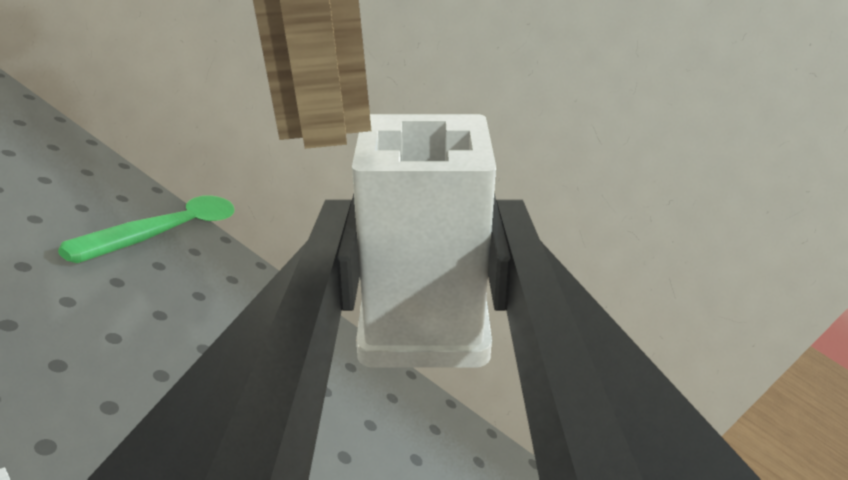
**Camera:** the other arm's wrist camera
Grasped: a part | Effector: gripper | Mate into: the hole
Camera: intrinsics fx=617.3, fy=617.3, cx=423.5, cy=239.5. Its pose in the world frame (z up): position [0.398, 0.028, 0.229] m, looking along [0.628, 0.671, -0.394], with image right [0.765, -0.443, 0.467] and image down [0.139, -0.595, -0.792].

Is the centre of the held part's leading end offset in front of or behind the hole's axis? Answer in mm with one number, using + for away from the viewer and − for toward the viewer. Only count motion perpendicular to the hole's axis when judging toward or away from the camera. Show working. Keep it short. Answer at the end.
Tip at (325, 127), hole at (424, 140)
Gap along the axis ≈ 3.2 mm
Pushed straight in, it lands at (327, 146)
Its miss has a component of 2.5 px toward the viewer
Scale that way ≈ 2.68 px/mm
Offset = 2.5 / 2.68 = 0.9 mm
Final answer: -0.9

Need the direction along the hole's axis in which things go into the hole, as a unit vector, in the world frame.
[0.47, -0.12, -0.88]

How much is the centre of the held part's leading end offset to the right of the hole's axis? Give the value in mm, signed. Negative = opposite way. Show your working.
Tip at (325, 127), hole at (424, 140)
Gap along the axis ≈ 3.2 mm
Pushed straight in, it lands at (327, 146)
Its miss has a component of 96.6 px to the left
Scale that way ≈ 6.3 px/mm
Offset = 96.6 / 6.3 = 15.3 mm
Final answer: -15.3

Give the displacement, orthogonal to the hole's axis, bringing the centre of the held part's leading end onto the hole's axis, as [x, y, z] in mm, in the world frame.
[12.6, -4.8, 7.3]

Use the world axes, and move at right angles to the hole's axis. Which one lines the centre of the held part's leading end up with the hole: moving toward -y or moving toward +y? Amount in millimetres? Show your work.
Move to the right ≈ 15.3 mm, along [0.80, -0.37, 0.47]
Move away from the viewer ≈ 0.9 mm, along [0.38, 0.92, 0.08]
y: 15.3 × -0.37 + 0.9 × 0.92 = -4.8 mm
Final answer: 4.8 mm -y

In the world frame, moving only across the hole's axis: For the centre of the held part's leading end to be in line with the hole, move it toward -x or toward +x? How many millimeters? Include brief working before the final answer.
Move to the right ≈ 15.3 mm, along [0.80, -0.37, 0.47]
Move away from the viewer ≈ 0.9 mm, along [0.38, 0.92, 0.08]
x: 15.3 × 0.8 + 0.9 × 0.38 = 12.6 mm
Final answer: 12.6 mm +x

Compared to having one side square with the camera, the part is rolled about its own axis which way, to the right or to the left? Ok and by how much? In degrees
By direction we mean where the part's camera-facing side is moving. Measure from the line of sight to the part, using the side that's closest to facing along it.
3 degrees left

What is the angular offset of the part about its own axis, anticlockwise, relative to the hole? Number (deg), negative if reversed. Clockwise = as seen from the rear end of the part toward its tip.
8

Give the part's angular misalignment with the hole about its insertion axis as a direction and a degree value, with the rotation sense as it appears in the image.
anticlockwise 8 deg

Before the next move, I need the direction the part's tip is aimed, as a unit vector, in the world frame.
[0.50, -0.13, -0.86]

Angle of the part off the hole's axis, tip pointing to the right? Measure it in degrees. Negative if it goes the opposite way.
2

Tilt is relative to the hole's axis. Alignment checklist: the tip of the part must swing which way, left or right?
left

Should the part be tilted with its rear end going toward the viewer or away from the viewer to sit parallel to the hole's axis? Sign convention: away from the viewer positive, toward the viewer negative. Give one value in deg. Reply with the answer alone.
0
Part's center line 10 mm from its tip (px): (316, 63)
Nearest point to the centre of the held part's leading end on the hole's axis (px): (424, 121)
